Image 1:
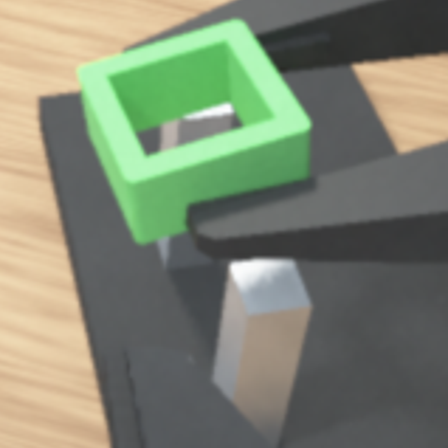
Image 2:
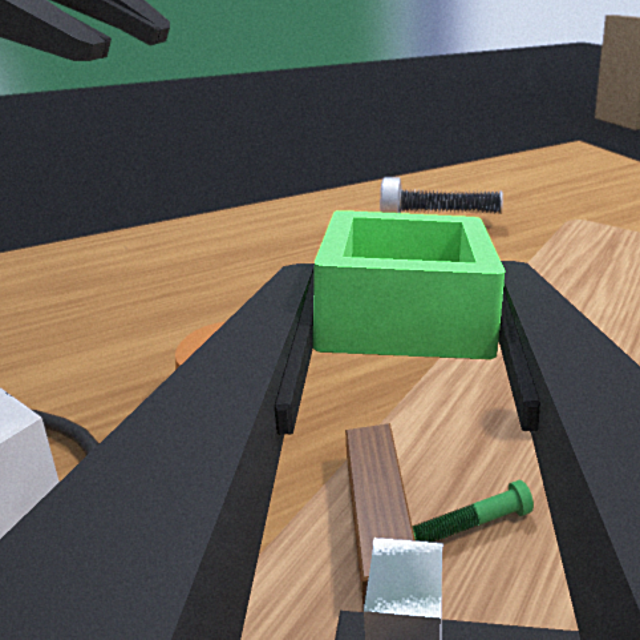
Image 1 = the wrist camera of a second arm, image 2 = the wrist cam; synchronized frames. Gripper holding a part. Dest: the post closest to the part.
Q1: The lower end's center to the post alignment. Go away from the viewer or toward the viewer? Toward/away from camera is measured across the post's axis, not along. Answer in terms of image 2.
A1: Toward

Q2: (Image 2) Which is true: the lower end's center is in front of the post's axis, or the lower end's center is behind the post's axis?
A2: Behind

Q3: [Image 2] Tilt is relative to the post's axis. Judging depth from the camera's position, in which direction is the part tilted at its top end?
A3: Away from the camera's position

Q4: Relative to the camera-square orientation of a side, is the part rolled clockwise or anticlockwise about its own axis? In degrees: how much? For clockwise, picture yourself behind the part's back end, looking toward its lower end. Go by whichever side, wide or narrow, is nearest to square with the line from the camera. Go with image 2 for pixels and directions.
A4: Anticlockwise, 2°

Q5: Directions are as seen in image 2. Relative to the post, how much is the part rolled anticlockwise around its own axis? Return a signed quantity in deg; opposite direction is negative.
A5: +5

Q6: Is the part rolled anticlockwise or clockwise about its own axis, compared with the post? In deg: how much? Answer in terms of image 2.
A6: Anticlockwise, 5°

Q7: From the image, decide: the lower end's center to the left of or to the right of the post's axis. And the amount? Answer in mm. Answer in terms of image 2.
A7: Right, 0.5 mm

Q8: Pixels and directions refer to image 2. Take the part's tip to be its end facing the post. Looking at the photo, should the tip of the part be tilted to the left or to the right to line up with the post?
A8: To the right.

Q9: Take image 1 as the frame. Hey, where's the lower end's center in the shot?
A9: (194, 159)

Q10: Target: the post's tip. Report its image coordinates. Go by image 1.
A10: (270, 284)

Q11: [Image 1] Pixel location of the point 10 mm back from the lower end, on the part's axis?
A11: (189, 114)

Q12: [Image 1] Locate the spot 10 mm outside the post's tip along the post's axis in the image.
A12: (276, 250)

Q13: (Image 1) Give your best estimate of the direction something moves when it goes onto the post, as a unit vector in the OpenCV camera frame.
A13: [0.04, 0.70, 0.72]

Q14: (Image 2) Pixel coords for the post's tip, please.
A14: (405, 575)

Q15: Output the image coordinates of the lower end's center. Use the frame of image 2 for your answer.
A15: (404, 313)

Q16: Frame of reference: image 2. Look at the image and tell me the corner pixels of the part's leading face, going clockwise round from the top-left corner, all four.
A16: (332, 277), (474, 284), (498, 361), (311, 353)

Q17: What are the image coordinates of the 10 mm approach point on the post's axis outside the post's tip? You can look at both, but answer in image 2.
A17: (404, 530)

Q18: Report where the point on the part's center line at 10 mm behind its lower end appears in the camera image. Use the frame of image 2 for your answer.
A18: (407, 259)

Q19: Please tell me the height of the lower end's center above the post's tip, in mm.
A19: 38.4 mm

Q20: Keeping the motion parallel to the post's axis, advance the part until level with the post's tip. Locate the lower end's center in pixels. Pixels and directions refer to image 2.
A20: (406, 483)

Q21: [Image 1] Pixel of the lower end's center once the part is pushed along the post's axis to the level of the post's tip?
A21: (179, 303)
